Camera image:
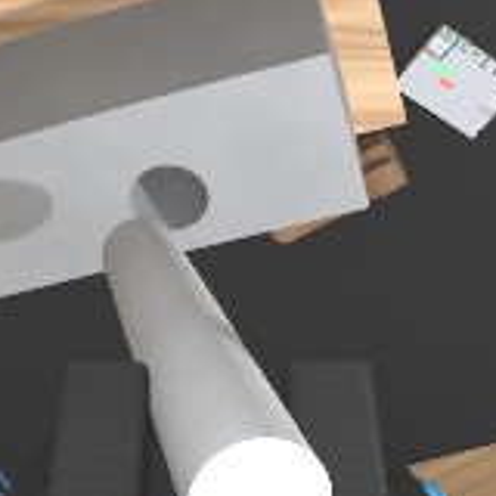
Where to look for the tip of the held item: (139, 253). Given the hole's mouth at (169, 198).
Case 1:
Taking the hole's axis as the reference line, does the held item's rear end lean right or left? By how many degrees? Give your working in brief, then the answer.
Tip at (139, 253)
50 mm back along its center line: (177, 334)
If it were straight, that would be at (121, 458)
The difference has a component of 46.8 px right
At about 7.04 px/mm, that's 46.8 / 7.04 = 6.6 mm
Its rear end leans asin(6.6 / 50) = 8° that way, so its tip points left
Answer: 8° right

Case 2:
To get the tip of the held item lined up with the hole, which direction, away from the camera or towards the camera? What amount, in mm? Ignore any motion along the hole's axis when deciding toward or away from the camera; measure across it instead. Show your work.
Tip at (139, 253), hole at (169, 198)
Gap along the axis ≈ 20.8 mm
Pushed straight in, it lands at (145, 189)
Its miss has a component of 6.9 px towards the camera
Scale that way ≈ 4.22 px/mm
Offset = 6.9 / 4.22 = 1.6 mm
Answer: 1.6 mm away

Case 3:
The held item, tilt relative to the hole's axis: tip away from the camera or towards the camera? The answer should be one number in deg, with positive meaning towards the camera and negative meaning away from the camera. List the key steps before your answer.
Tip at (139, 253)
50 mm back along its center line: (177, 334)
If it were straight, that would be at (121, 458)
The difference has a component of 103.5 px towards the camera
At about 5.02 px/mm, that's 103.5 / 5.02 = 20.6 mm
Its rear end leans asin(20.6 / 50) = 24° that way, so its tip points away from the camera
Answer: -24

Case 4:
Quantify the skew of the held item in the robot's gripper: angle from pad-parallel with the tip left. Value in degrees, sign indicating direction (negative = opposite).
10
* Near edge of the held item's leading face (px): (139, 220)
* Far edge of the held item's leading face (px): (139, 286)
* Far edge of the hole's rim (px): (166, 230)
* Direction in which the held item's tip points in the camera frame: [-0.17, -0.30, 0.94]
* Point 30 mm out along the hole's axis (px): (163, 294)
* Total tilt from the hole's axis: 26°
